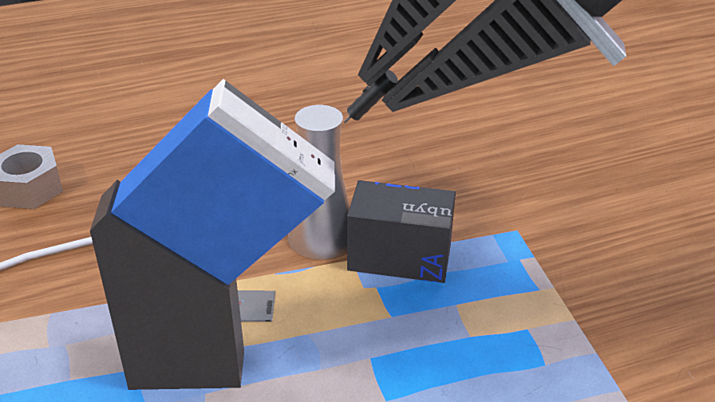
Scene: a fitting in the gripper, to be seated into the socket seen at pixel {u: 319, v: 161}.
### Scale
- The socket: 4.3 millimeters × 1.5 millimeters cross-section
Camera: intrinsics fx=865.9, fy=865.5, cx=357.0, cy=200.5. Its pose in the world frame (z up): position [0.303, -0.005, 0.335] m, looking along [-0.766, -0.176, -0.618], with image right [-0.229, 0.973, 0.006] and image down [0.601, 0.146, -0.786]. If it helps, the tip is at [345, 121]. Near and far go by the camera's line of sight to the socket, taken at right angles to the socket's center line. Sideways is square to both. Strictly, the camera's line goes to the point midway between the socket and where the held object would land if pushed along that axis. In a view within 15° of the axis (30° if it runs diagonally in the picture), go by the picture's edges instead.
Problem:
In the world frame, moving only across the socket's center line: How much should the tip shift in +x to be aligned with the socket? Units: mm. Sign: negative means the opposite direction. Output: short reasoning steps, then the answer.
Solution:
Move down in the image ≈ 4.9 mm, along [0.24, 0.74, -0.62]
Move away from the camera ≈ -0.2 mm, along [-0.95, 0.06, -0.29]
x: 4.9 × 0.24 + -0.2 × -0.95 = 1.4 mm
Answer: 1.4
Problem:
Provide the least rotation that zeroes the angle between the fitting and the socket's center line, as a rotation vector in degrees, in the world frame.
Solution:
[-2, 0, 0]
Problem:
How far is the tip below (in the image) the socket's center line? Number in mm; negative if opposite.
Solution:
-4.9
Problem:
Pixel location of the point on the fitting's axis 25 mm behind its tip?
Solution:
[387, 80]
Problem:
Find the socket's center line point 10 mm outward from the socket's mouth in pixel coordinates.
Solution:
[335, 146]
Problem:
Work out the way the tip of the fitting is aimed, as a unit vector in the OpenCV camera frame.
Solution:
[-0.67, 0.60, 0.44]
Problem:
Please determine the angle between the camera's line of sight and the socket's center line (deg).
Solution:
64 deg
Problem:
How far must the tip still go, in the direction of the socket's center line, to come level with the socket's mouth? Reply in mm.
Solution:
20.7 mm
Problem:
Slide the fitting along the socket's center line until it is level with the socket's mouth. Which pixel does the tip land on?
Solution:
[311, 152]
